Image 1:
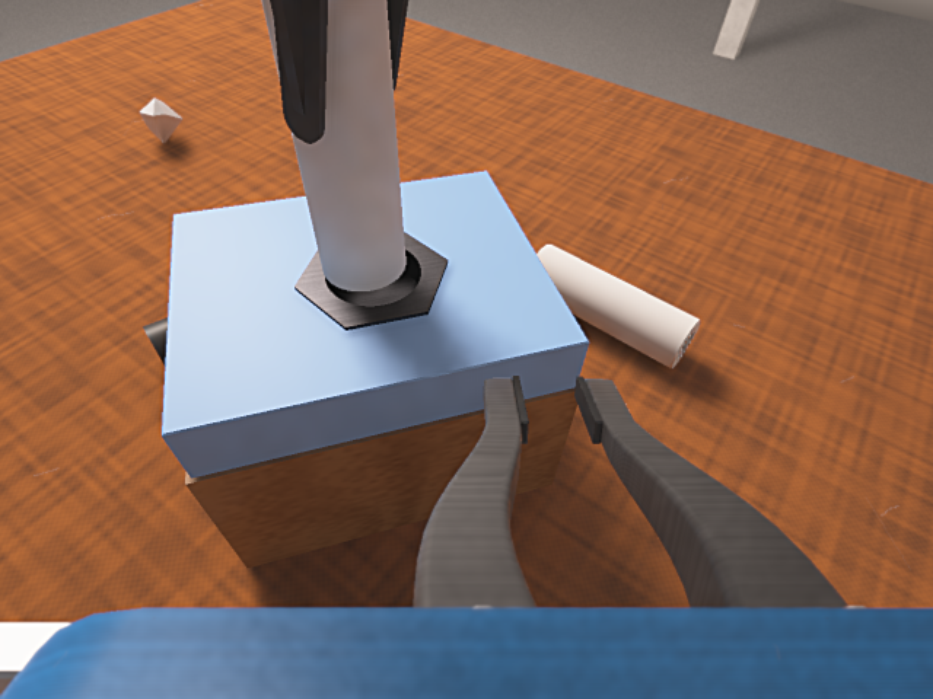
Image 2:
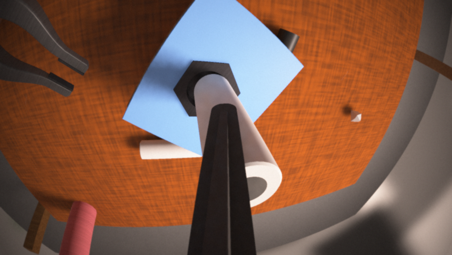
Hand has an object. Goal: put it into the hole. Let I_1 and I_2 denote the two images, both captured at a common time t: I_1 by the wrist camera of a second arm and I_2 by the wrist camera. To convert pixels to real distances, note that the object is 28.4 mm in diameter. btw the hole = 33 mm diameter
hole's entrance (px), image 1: (373, 272)
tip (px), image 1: (364, 262)
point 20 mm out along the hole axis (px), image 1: (367, 224)
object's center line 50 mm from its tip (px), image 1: (343, 123)
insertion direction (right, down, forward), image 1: [-0.03, 0.65, 0.75]
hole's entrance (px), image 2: (207, 91)
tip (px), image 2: (212, 91)
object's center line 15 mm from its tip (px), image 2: (215, 100)
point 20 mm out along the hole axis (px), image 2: (211, 102)
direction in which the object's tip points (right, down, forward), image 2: [-0.20, -0.55, 0.81]
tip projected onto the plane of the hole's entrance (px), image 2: (212, 90)
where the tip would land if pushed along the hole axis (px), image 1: (365, 269)
